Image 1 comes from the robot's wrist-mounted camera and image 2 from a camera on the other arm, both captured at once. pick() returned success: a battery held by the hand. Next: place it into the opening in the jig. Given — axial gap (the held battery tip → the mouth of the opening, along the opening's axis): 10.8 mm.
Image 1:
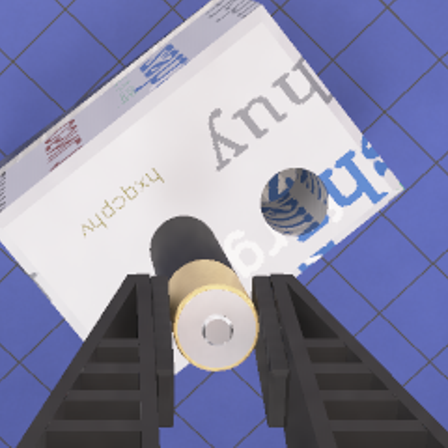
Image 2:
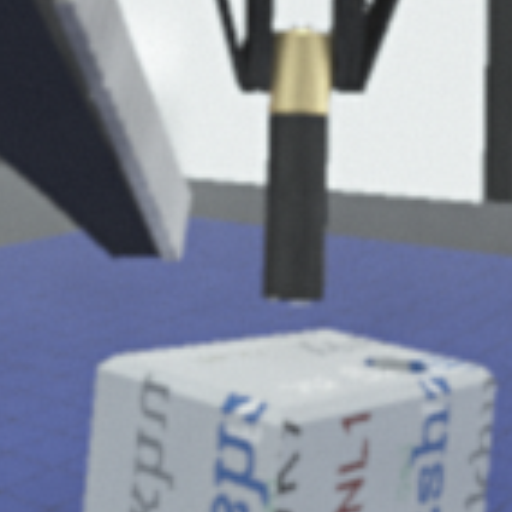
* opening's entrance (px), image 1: (294, 202)
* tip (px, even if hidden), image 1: (183, 248)
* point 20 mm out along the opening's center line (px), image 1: (325, 234)
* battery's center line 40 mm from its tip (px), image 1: (212, 319)
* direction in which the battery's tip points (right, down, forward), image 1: [-0.04, -0.02, 1.00]
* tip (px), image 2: (293, 299)
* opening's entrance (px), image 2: (395, 364)
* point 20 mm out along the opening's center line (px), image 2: (406, 248)
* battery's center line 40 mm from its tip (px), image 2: (300, 56)
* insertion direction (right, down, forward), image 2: [-0.09, 1.00, -0.02]
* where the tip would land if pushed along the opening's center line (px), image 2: (287, 365)
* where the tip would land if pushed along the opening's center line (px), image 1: (174, 230)
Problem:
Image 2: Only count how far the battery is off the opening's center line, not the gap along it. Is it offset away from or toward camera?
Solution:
Toward
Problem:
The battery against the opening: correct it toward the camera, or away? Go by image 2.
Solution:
away
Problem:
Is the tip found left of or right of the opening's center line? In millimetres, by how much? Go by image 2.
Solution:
left, 18 mm
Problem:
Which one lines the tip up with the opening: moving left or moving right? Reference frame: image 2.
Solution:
right
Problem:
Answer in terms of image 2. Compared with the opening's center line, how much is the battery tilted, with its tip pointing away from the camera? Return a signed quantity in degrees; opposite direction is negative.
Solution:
-3
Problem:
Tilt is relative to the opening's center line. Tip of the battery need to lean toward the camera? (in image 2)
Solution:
No
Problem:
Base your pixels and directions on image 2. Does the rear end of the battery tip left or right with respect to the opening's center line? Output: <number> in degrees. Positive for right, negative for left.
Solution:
-4
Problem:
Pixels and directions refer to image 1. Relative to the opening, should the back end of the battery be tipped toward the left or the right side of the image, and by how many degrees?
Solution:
Toward the right side, 3 degrees
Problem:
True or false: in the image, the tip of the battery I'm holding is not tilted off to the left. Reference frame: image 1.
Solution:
True
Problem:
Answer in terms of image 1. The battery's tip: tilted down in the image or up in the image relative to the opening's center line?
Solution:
down
